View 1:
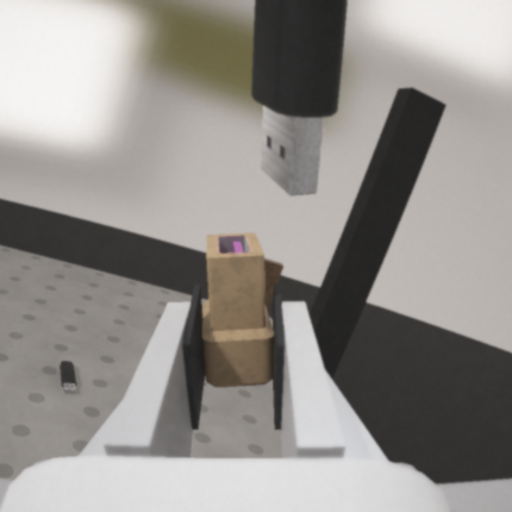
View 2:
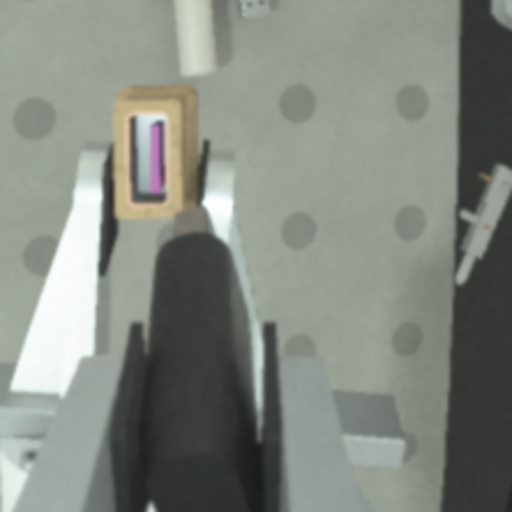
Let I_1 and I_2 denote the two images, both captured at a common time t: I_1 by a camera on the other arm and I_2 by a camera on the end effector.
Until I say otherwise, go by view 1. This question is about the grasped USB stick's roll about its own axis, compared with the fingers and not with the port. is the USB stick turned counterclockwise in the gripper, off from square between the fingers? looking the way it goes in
yes
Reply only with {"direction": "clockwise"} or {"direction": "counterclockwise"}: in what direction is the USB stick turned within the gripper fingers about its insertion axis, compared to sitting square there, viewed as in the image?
{"direction": "counterclockwise"}
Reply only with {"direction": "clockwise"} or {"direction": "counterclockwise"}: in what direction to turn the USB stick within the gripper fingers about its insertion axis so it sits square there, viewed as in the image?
{"direction": "clockwise"}
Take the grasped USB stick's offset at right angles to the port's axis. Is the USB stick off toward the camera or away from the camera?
toward the camera
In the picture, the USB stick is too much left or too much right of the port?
Too much right
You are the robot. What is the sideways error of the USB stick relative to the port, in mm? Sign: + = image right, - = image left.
+9.1 mm
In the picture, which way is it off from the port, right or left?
right
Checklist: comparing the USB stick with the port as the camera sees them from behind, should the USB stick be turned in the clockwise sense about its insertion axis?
Yes
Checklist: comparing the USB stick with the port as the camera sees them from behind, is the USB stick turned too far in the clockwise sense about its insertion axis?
No
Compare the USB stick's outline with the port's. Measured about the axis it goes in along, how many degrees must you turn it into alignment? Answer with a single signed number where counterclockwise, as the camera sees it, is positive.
-15 degrees
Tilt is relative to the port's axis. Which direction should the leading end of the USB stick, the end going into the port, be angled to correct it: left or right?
right
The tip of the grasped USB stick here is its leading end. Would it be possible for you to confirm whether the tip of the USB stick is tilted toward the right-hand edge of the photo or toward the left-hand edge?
It is tilted toward the left-hand edge.
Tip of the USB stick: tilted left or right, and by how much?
Left by 3°
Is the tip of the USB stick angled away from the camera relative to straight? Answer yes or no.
yes
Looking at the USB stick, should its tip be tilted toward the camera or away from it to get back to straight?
toward
